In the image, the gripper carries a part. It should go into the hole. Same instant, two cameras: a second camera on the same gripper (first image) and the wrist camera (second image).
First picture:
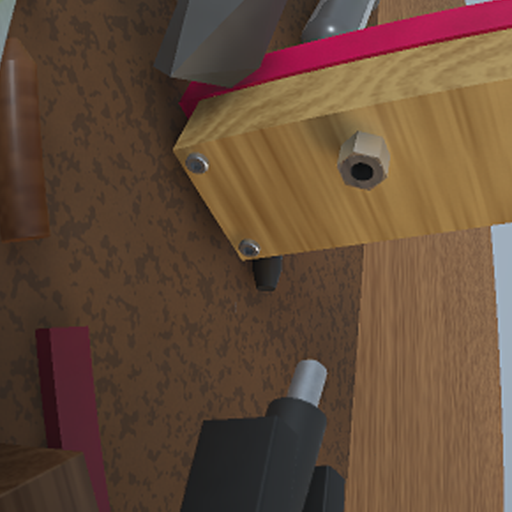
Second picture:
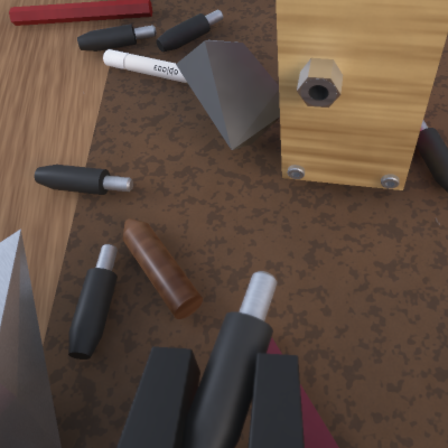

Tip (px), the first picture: (312, 366)
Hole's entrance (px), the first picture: (361, 171)
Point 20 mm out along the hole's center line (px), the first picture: (350, 230)
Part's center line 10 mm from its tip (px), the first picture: (298, 411)
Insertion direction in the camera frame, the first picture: [0.15, -0.71, 0.69]
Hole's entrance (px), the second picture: (318, 92)
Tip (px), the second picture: (265, 275)
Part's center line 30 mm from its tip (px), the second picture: (214, 422)
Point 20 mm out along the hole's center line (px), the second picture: (310, 144)
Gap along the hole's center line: 59.2 mm
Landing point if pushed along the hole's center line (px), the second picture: (300, 89)
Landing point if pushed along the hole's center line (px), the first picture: (357, 154)
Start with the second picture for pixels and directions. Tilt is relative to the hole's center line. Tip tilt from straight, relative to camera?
2° toward the camera.
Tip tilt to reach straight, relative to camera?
2° away from the camera.
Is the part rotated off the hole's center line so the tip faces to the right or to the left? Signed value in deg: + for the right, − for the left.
8
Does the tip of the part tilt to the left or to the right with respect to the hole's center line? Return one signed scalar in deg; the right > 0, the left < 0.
8
